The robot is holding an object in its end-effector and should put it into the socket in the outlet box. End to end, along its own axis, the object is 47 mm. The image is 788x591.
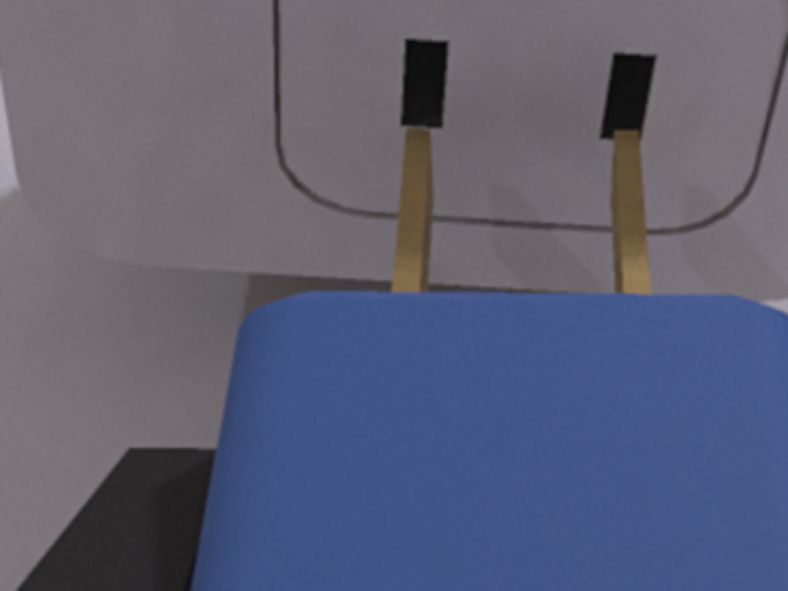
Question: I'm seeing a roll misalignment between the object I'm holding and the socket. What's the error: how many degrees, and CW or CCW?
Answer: 5° CCW
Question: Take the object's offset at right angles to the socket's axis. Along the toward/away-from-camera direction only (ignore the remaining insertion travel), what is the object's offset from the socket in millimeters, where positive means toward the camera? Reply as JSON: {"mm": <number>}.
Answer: {"mm": -3.5}
